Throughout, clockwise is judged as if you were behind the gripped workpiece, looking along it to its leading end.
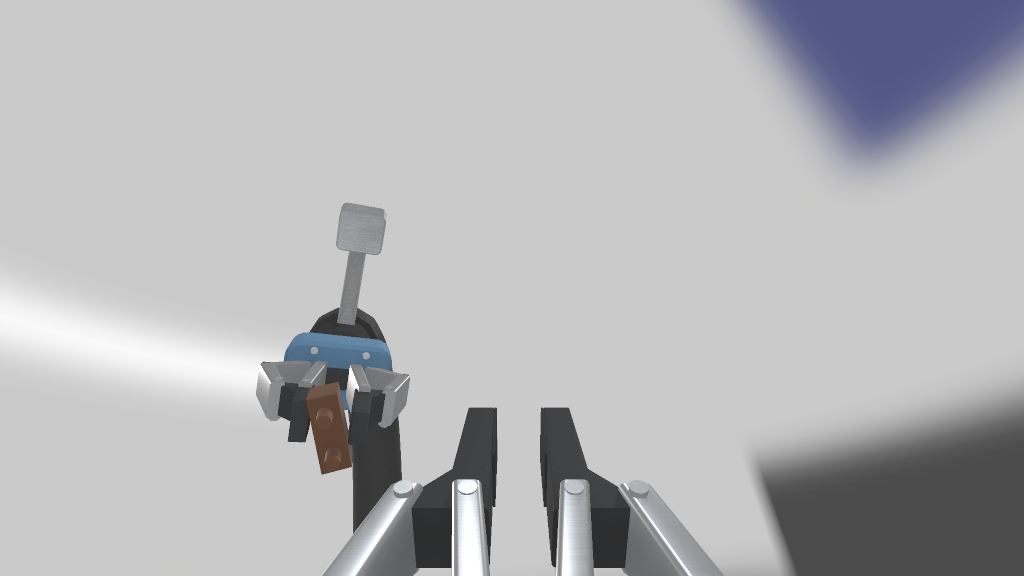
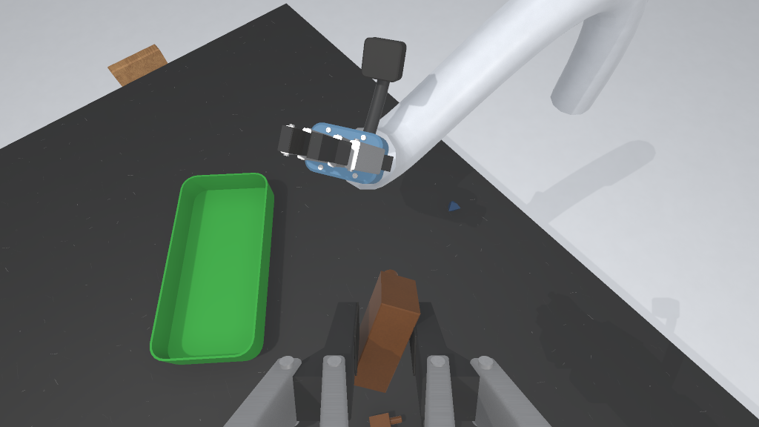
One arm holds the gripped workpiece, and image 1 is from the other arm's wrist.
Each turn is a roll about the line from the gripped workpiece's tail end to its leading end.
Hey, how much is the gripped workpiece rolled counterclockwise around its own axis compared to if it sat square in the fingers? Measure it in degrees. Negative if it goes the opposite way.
-18

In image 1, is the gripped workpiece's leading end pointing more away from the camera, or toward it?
Toward

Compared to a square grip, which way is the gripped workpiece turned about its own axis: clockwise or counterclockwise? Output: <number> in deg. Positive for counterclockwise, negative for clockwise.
-18
